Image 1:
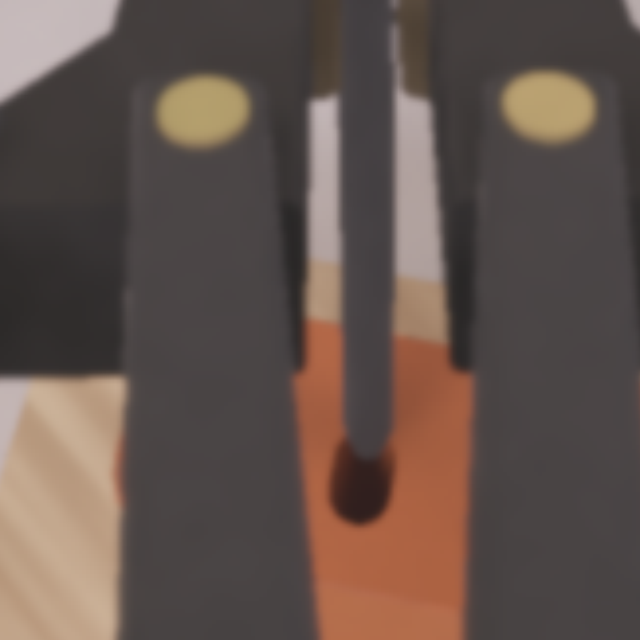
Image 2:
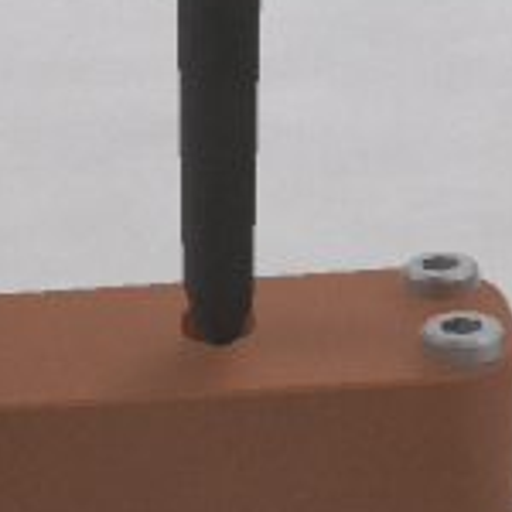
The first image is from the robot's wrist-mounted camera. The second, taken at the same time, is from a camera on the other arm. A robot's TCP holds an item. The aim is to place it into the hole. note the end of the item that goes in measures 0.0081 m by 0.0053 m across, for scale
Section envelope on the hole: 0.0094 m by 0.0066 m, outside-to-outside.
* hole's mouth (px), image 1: [362, 476]
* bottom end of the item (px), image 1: [368, 438]
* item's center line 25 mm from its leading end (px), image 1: [367, 262]
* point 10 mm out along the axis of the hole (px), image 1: [360, 445]
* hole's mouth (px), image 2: [218, 321]
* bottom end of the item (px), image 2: [217, 326]
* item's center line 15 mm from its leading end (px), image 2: [217, 184]
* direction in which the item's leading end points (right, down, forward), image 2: [0.00, 0.62, 0.78]
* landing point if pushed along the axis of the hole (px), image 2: [218, 336]
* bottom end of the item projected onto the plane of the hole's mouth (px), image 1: [368, 441]
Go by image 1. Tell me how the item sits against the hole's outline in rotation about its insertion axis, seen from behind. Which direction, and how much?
Counterclockwise, 12.0 degrees
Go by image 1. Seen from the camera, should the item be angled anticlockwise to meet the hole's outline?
No
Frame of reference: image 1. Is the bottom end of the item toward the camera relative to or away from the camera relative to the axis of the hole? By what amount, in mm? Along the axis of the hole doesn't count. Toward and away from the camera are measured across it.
3.4 mm away
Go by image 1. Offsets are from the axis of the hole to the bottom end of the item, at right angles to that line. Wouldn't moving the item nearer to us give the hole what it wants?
Yes
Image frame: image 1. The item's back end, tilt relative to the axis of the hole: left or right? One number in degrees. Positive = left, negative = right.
-1.4
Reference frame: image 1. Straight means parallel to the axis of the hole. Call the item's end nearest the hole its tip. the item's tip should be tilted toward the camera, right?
no
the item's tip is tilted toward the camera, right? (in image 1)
yes
